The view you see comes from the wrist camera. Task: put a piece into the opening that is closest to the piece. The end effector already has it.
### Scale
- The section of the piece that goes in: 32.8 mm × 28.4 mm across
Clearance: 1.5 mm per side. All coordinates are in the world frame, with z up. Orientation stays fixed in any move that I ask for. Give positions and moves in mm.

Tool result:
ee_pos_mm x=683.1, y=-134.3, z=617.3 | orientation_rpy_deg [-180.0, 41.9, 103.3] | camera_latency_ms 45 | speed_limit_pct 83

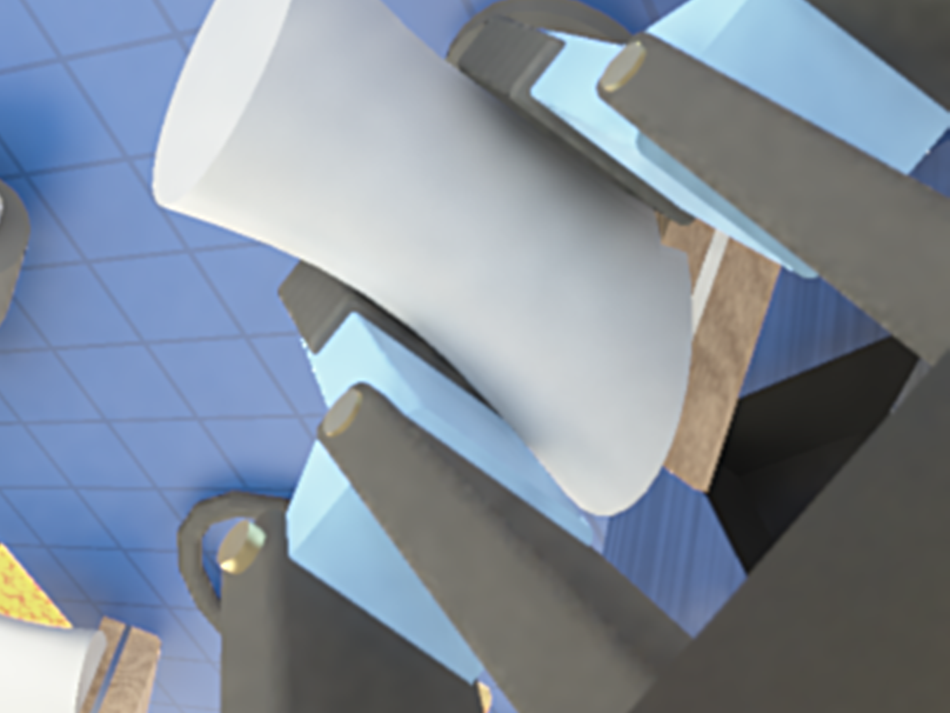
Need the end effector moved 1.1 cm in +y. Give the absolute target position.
x=683.1, y=-123.3, z=617.3
